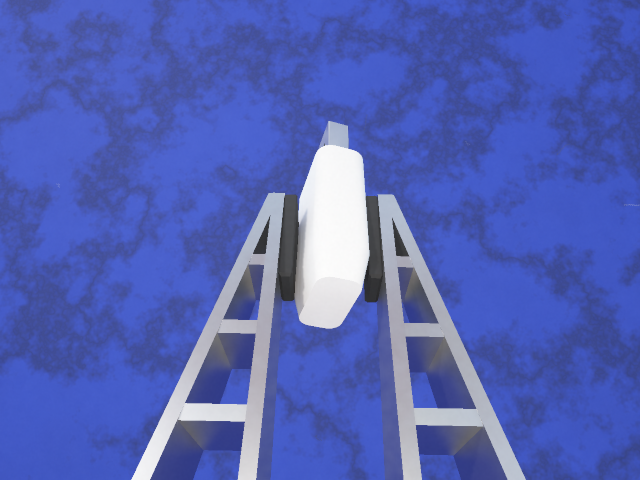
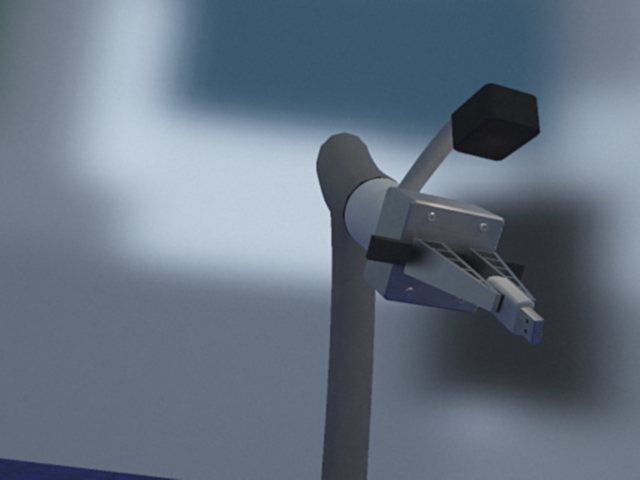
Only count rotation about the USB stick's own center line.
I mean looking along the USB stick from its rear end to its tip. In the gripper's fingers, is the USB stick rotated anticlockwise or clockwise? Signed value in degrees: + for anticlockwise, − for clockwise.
-16
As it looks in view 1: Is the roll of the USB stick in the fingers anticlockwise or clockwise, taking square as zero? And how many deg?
clockwise, 16 degrees
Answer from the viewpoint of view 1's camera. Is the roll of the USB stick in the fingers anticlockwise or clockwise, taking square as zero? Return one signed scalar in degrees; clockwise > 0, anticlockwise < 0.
16
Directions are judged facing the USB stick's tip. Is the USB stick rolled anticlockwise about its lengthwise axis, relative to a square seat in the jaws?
yes
